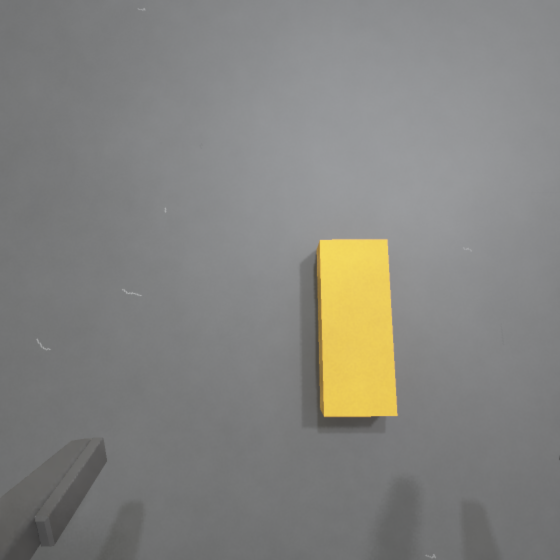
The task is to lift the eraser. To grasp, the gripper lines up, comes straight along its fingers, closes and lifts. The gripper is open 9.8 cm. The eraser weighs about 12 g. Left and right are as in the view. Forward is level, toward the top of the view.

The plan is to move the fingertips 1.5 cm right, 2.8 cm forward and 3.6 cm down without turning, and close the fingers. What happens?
It's held firmly, and lifts cleanly.

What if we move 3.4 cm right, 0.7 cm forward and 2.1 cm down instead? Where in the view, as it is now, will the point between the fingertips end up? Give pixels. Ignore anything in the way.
[444, 399]

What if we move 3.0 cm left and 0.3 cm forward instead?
[192, 432]

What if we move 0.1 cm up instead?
[332, 448]
